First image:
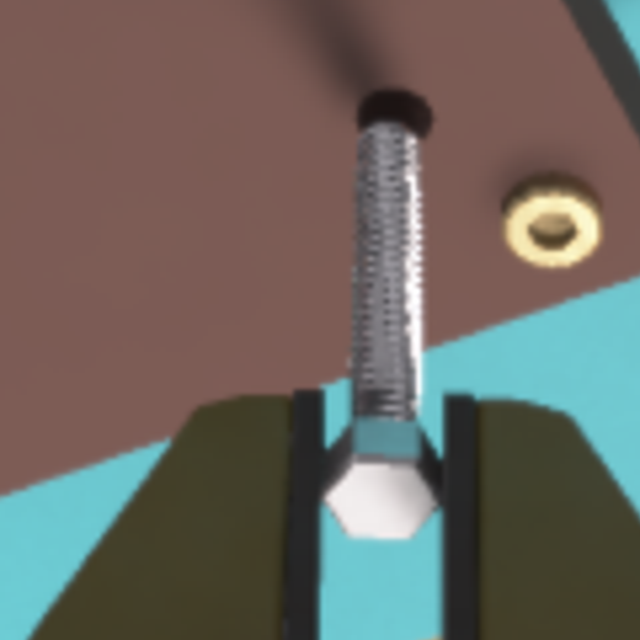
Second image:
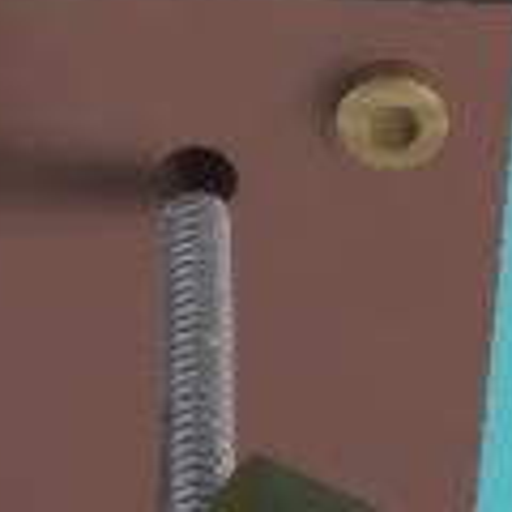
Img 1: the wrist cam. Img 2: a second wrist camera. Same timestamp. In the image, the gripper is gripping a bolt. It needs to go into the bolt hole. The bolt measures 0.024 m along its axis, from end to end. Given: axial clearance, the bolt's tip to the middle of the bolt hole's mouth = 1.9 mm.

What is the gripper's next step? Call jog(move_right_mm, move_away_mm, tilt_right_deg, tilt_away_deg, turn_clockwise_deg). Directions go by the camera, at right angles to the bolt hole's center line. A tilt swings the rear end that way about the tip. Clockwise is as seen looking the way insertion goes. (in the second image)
jog(0.0, -0.3, 0, 1, 0)
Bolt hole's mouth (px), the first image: (394, 118)
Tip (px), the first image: (387, 145)
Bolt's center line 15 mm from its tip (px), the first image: (384, 354)
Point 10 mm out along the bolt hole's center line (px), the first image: (391, 253)
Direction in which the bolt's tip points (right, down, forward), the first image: [0.04, -0.57, 0.82]
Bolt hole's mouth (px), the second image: (196, 180)
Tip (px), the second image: (196, 217)
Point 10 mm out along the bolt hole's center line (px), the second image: (197, 354)
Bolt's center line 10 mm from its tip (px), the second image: (196, 394)
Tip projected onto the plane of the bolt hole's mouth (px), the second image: (196, 186)
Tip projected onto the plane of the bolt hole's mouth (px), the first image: (388, 121)

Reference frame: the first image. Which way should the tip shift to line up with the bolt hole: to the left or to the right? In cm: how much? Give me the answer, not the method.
0.03 cm right
